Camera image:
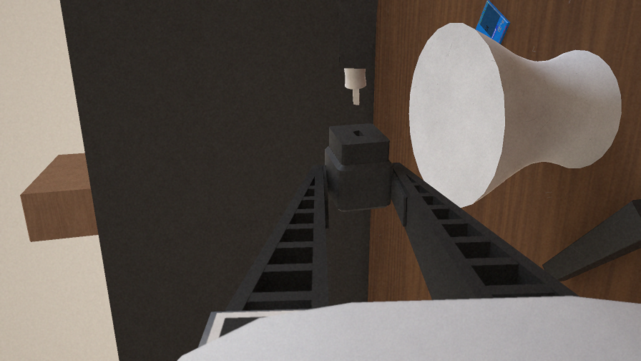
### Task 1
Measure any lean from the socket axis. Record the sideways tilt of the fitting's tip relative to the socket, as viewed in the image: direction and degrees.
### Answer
Right, 3.7°

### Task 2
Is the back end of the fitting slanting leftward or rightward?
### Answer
It slants leftward.

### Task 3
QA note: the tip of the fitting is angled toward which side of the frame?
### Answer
Right

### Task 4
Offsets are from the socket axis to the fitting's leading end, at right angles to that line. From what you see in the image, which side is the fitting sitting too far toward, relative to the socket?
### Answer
The left

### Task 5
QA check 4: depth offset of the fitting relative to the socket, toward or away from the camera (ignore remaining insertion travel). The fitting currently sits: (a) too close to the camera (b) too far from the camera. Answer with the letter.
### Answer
b
